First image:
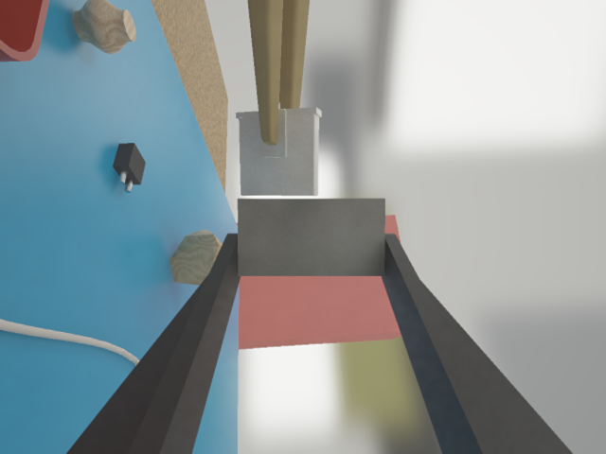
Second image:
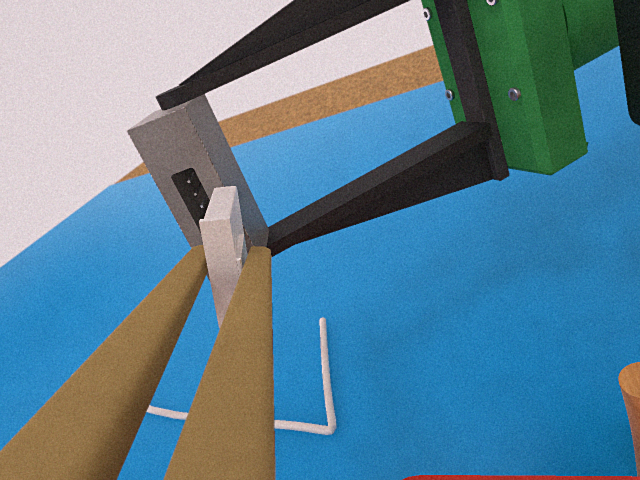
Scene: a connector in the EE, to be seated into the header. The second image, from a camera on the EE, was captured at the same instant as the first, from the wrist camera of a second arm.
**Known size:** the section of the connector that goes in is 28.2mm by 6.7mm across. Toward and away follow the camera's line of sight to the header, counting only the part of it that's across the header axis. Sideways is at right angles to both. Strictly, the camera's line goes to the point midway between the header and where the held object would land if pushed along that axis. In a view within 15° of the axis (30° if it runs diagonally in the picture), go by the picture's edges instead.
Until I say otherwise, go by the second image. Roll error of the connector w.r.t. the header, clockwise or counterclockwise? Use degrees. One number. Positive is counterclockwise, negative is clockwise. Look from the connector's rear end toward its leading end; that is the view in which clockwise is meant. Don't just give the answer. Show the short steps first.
Across its leading end, its midline runs from (221,232) to (243,230)
Matched to the header, that would run from (222,235) to (242,227)
So it's rolled about 17° clockwise
Answer: -17
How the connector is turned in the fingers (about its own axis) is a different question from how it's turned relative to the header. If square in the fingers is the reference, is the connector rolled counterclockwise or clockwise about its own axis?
counterclockwise
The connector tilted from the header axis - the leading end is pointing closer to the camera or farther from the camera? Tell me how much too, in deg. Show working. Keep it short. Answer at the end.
If it were straight, the connector would be seen about 25° from end-on
It's seen about 23° from end-on
Its rear end leans 25 - 23 = 2° closer to the camera, so its leading end points farther from the camera
Answer: 2 degrees farther
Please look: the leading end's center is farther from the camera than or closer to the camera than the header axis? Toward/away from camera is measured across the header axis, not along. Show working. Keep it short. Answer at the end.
The second image: leading end at (232,231), header at (204,214)
The first image: leading end at (279,195), header at (300,198)
Let g be the gap along the axis, d the offset away from the second image's camera, and s the offset to the right in the second image
s ≈ 9.6 mm
In the second image it looks 0.9 mm out along the axis: 0.41 g + 0.91 d - 0.07 s = 0.9
In the first image it looks 1.1 mm out along the axis: 1.0 g - 0.02 d + 0.02 s = 1.1
Solving: g = 0.9 mm, d = 1.3 mm
Answer: farther
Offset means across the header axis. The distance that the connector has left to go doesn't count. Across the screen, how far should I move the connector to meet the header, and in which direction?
9.6 mm to the left
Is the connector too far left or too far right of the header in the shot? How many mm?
Right, 9.6 mm
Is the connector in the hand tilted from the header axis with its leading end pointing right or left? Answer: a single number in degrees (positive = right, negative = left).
-3
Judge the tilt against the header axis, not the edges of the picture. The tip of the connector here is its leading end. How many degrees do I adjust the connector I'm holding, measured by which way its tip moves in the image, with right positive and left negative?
3°
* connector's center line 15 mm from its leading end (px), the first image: (278,153)
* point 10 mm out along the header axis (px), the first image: (300,172)
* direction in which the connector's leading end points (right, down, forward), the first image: [0.00, 0.99, 0.12]
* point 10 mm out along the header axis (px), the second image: (197,227)
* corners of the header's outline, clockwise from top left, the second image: (169,175), (192,166), (235,250), (214,258)
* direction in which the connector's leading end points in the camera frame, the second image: [-0.09, -0.39, 0.92]
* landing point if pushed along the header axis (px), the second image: (232,229)
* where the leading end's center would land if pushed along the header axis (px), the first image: (279,198)
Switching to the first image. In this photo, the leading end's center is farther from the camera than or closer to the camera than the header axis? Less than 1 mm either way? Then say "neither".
closer
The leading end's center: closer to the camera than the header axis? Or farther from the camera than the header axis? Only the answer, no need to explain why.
closer
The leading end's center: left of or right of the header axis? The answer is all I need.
left
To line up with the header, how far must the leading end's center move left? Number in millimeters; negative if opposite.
-7.9
